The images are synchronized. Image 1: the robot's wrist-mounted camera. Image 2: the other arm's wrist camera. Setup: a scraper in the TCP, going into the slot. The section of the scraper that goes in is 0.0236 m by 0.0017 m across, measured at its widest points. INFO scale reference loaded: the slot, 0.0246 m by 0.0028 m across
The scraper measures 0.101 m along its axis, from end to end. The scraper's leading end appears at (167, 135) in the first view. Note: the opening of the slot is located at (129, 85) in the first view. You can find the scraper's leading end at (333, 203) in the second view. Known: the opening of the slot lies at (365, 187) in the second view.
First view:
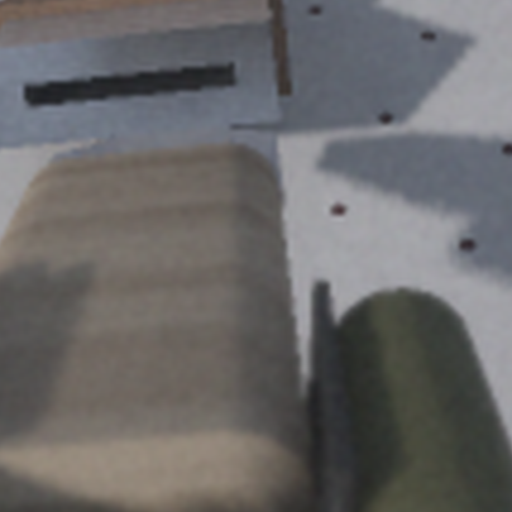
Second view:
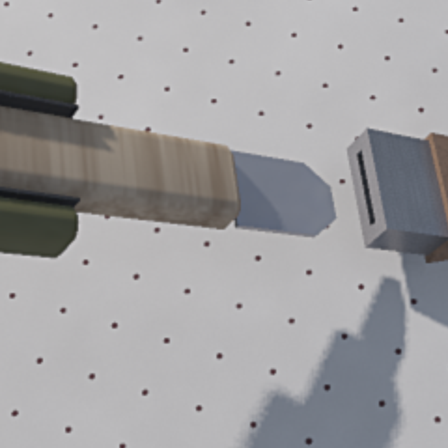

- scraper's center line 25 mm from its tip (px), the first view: (157, 191)
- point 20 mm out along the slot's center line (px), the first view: (115, 124)
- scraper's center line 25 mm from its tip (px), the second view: (255, 191)
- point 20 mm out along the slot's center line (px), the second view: (306, 177)
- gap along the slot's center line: 9.7 mm
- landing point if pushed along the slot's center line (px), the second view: (361, 207)
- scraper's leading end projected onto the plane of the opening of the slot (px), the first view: (171, 115)
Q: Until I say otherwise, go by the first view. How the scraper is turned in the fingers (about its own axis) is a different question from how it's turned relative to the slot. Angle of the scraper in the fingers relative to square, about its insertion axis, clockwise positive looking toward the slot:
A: -8°
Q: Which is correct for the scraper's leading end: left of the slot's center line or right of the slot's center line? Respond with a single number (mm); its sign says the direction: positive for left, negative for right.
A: -4.9
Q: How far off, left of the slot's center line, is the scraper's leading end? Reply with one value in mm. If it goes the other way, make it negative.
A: -4.9
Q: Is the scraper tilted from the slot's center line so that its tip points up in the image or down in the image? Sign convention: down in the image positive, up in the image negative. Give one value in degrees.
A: +1
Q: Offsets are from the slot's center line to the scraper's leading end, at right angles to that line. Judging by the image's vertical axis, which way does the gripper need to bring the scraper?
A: Up
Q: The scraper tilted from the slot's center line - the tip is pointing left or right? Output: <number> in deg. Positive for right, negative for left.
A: -1
